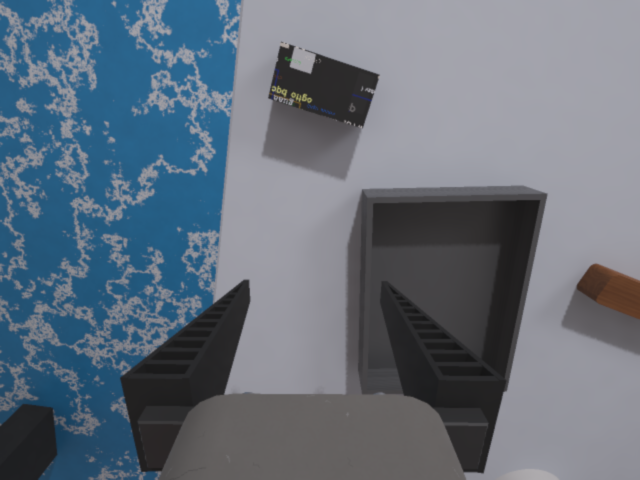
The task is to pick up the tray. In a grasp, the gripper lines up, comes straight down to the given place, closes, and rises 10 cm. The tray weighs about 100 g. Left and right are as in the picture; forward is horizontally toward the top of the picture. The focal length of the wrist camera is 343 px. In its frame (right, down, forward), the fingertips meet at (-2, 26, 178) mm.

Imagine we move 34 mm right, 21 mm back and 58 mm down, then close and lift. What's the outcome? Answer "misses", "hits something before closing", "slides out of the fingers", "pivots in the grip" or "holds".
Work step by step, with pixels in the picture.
Open fingertips: (315, 278) and (412, 279)
Their height above the table: 33 mm
Way in: clear.
Between the pads: nothing. They close 4 mm short of it.
Answer: misses

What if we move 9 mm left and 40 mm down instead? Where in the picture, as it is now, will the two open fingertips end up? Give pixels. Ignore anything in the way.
(246, 260) and (354, 261)

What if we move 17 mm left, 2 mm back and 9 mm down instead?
(222, 285) and (347, 286)

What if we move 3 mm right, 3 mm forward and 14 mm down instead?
(259, 273) and (382, 275)

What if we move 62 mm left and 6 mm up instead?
(124, 296) and (260, 297)
